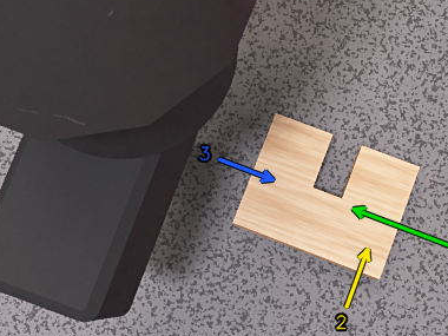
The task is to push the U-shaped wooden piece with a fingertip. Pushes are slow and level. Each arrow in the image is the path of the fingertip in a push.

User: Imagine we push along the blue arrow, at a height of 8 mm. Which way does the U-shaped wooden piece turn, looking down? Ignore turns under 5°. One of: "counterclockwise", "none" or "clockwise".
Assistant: none
